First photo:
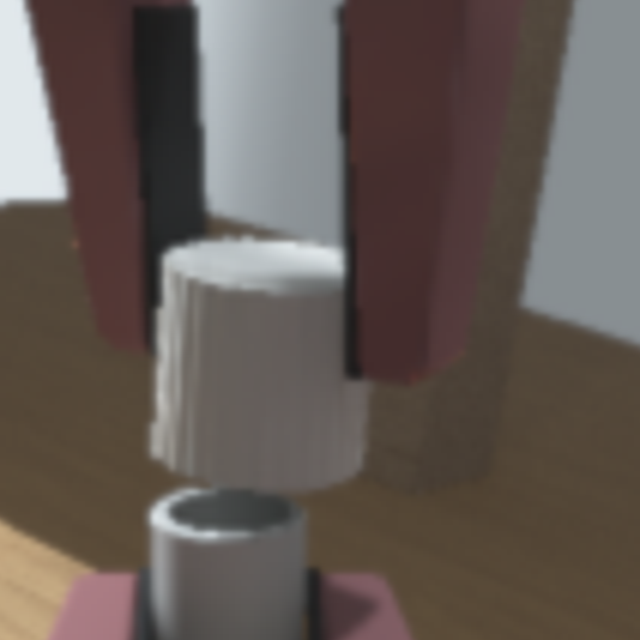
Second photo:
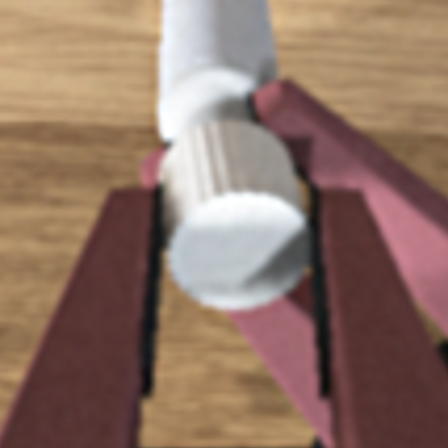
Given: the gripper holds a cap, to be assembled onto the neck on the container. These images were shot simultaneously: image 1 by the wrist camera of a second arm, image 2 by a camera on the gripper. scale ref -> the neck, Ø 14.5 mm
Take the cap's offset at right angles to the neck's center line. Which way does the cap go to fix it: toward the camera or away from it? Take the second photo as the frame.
Away from the camera, 5.5 mm.
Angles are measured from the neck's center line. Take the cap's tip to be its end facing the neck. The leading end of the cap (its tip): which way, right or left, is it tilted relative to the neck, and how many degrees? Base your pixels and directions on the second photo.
Left, 5°
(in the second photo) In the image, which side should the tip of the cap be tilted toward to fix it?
Right
